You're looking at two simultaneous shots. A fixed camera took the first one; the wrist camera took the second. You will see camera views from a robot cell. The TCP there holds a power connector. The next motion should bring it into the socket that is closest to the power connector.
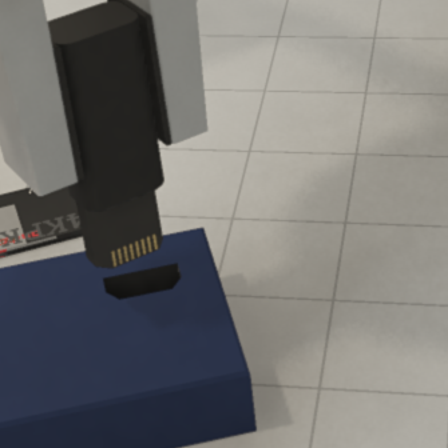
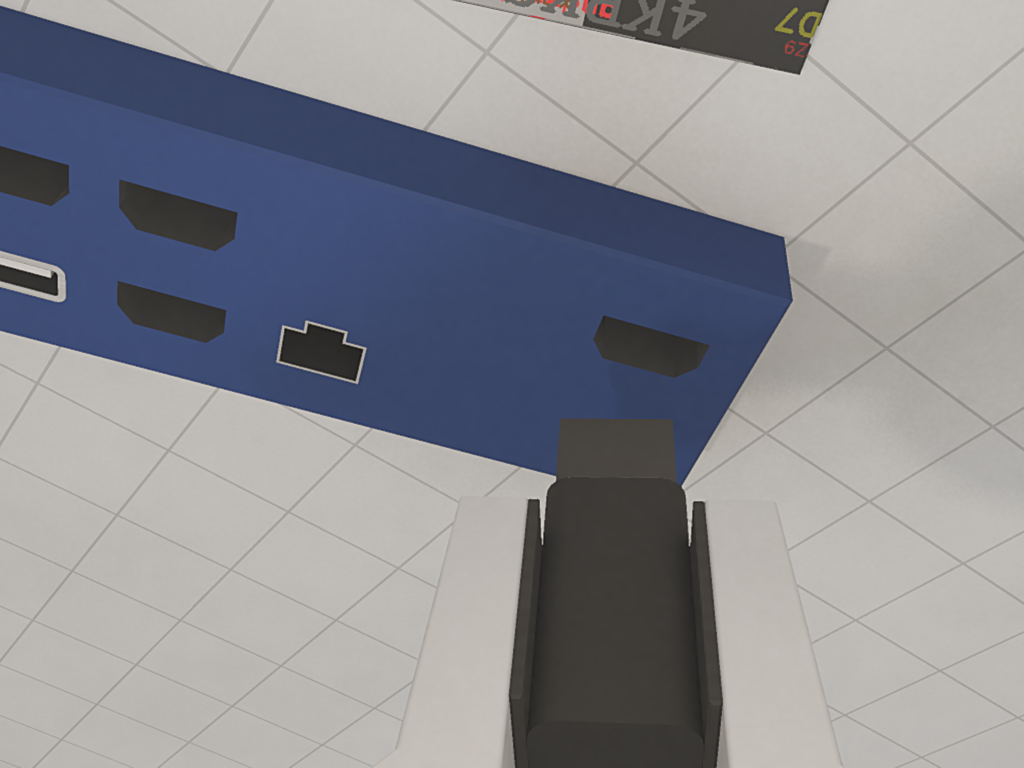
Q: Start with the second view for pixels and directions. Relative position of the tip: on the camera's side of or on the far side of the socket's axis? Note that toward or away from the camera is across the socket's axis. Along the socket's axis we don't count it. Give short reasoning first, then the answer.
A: The second view: tip at (616, 437), socket at (647, 349)
The first view: tip at (128, 252), socket at (143, 282)
Let g be the gap along the axis, d the offset away from the second view's camera, and s the offset to the right in the second view
s ≈ -4.2 mm
In the second view it looks 12.6 mm out along the axis: 0.66 g + 0.75 d + 0.01 s = 12.6
In the first view it looks 6.5 mm out along the axis: 0.76 g - 0.6 d + 0.24 s = 6.5
Solving: g = 13.7 mm, d = 4.8 mm
So: Far side
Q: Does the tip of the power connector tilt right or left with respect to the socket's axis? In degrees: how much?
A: Left, 2°
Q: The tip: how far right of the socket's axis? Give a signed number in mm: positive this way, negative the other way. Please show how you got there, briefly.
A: Tip at (616, 437), socket at (647, 349)
Gap along the axis ≈ 13.6 mm
Pushed straight in, it lands at (618, 372)
Its miss has a component of 28.0 px left
Scale that way ≈ 6.73 px/mm
Offset = 28.0 / 6.73 = 4.2 mm
So: -4.2
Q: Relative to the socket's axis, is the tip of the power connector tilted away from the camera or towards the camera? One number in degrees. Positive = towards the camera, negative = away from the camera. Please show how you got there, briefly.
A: If it were straight, the power connector would be seen about 46° from end-on
It's seen about 39° from end-on
Its tail end leans 46 - 39 = 7° towards the camera, so its tip points away from the camera
So: -7
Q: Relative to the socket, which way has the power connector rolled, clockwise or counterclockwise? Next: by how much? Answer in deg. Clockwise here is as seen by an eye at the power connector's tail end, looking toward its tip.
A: Counterclockwise, 19°
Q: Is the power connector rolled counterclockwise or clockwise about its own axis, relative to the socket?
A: Counterclockwise
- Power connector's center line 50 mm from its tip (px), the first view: (89, 33)
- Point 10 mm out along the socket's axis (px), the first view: (137, 245)
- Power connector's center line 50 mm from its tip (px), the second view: (614, 740)
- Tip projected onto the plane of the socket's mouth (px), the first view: (136, 302)
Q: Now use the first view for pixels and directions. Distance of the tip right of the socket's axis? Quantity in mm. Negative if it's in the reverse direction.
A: -2.1
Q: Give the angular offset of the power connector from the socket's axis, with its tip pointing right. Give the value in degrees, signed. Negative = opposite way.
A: 1
